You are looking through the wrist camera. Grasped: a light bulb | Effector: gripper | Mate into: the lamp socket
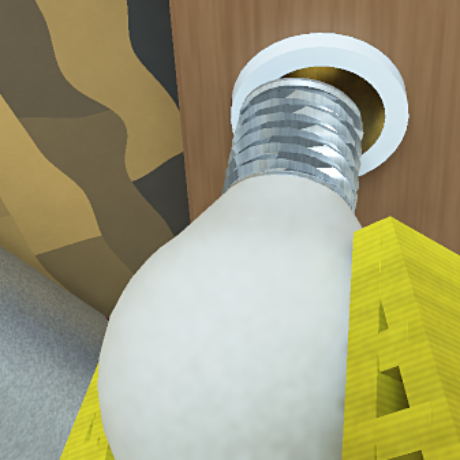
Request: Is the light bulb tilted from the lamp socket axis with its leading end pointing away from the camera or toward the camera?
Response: Toward
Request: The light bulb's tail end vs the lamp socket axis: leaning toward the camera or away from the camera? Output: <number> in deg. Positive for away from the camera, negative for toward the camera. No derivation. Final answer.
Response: 7
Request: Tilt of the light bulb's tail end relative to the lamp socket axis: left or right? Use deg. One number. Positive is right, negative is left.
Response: -8
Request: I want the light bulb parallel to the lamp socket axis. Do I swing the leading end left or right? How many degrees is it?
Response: Left, 8°
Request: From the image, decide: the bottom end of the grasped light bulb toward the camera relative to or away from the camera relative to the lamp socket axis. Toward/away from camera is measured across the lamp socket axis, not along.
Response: Toward
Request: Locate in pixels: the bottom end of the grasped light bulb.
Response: [301, 118]
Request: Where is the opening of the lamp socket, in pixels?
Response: [319, 118]
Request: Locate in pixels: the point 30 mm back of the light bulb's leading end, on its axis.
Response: [265, 362]
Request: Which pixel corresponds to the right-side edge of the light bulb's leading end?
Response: [362, 122]
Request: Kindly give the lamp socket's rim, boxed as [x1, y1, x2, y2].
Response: [254, 66, 385, 167]
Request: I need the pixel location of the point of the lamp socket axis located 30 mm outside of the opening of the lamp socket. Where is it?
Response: [330, 328]
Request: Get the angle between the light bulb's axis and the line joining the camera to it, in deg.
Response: 47°
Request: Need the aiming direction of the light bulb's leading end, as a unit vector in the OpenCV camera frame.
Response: [0.12, -0.69, 0.71]
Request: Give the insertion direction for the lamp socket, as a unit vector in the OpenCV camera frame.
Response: [-0.01, -0.60, 0.80]
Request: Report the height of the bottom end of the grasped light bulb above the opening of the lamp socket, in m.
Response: 0.0030 m
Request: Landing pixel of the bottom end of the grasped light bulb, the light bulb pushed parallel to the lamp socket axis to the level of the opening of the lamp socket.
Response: [300, 101]
